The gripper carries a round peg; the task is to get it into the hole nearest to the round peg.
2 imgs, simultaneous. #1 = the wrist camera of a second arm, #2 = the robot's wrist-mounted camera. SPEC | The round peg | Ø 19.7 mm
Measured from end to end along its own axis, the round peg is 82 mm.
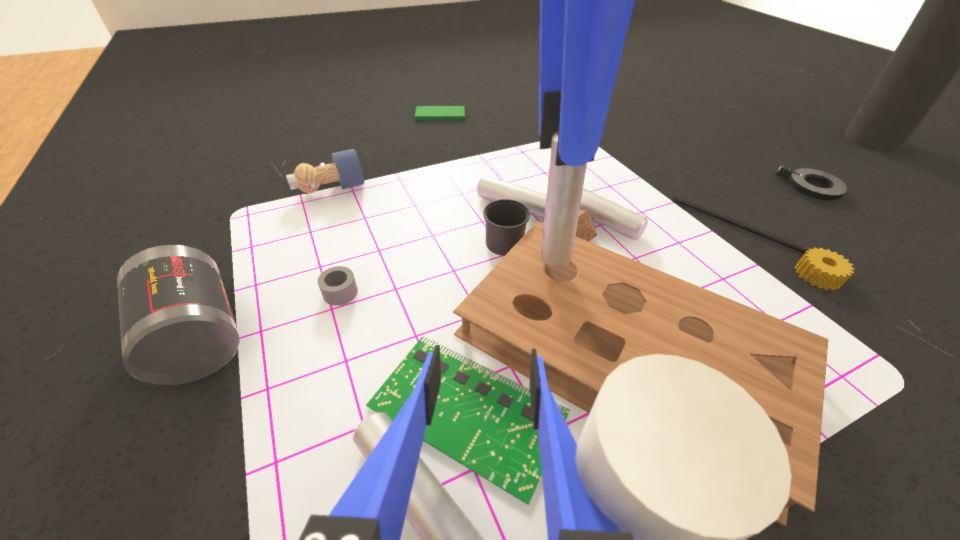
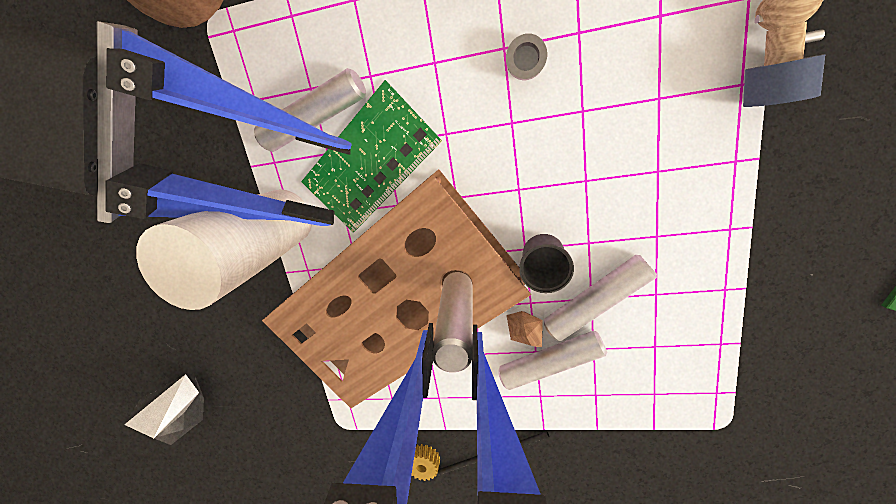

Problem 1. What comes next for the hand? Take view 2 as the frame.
Tilt the round peg's tail end 6° to the left, pivoting on its tip. Move the round peg 1 mm to the left and 4 mm further from the camera. Then guide it straight in.
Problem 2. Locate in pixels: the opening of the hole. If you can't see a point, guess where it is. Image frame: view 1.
(561, 269)
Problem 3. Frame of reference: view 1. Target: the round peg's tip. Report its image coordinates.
(555, 259)
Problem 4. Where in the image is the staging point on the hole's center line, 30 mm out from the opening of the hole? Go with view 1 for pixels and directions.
(568, 234)
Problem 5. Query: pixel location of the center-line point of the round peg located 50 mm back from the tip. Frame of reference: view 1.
(564, 189)
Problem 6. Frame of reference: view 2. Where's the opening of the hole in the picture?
(456, 284)
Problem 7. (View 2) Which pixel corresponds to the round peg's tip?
(457, 284)
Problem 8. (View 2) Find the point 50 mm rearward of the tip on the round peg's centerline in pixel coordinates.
(454, 323)
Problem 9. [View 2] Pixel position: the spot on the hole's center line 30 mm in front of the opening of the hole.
(449, 305)
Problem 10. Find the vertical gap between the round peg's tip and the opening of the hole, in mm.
8 mm
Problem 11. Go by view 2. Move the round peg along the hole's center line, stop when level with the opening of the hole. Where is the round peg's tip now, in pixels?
(459, 279)
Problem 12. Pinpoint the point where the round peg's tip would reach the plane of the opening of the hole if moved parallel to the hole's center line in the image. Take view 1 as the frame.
(553, 268)
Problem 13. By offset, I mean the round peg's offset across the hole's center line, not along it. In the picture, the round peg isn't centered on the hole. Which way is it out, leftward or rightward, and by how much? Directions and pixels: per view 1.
Leftward, 5 mm
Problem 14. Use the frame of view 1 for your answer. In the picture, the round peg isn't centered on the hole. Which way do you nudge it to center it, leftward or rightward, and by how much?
Rightward, 5 mm
